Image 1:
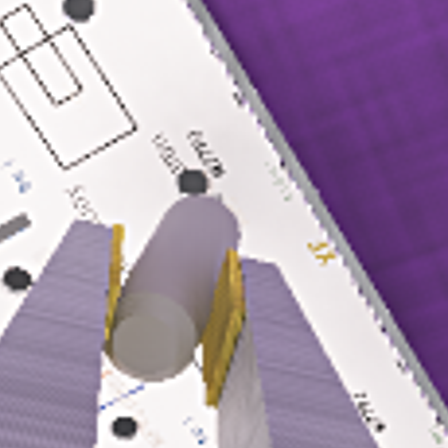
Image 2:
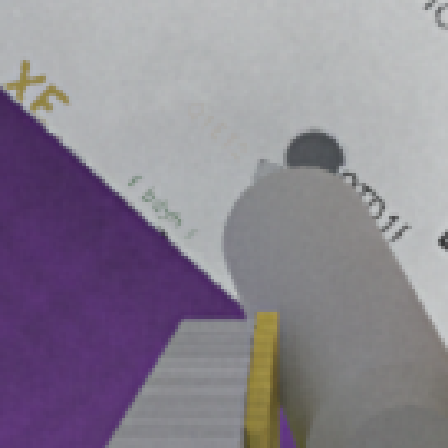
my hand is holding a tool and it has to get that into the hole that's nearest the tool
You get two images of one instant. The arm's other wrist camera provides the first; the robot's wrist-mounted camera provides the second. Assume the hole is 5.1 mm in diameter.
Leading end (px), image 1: [219, 195]
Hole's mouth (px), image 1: [192, 185]
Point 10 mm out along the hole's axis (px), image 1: [193, 209]
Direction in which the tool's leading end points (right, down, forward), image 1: [0.19, -0.35, 0.92]
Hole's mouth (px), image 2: [314, 162]
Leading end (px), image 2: [261, 162]
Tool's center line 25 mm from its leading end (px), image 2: [313, 272]
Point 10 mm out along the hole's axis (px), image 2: [311, 202]
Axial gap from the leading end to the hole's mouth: 0.8 mm
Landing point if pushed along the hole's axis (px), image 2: [262, 158]
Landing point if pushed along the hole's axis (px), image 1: [219, 193]
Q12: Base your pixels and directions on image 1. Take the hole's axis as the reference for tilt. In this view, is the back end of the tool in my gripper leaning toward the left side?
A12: Yes
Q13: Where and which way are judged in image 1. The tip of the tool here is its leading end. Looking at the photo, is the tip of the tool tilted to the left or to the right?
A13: To the right.
